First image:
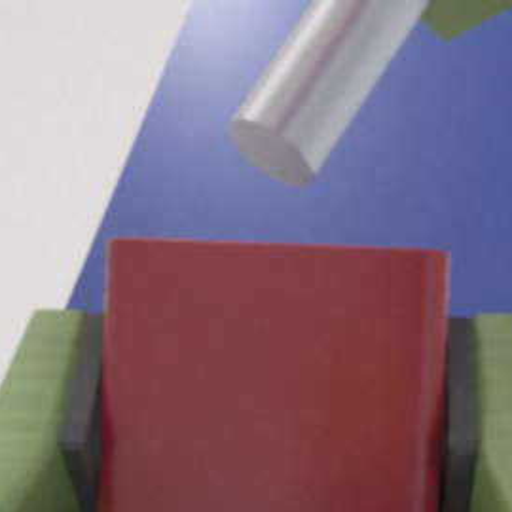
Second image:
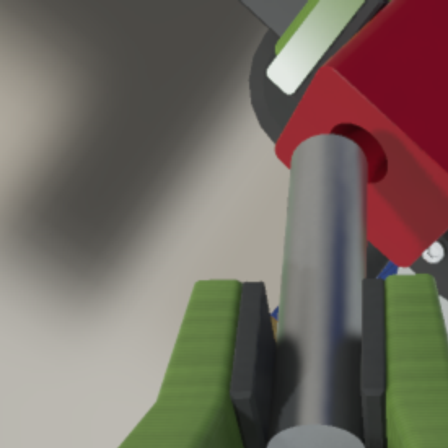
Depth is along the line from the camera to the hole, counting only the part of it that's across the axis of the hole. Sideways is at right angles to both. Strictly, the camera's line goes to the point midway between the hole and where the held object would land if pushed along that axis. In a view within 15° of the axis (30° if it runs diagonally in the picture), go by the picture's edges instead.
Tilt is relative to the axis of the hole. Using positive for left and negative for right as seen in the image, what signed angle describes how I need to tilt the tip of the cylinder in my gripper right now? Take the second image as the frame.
-25°

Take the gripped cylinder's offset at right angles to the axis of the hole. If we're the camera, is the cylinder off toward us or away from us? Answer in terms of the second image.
toward us

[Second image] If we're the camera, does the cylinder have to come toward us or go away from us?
away from us

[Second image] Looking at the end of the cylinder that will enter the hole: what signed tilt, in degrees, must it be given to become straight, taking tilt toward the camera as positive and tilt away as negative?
21°

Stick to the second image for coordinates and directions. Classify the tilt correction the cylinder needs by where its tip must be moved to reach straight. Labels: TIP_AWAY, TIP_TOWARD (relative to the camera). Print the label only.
TIP_TOWARD
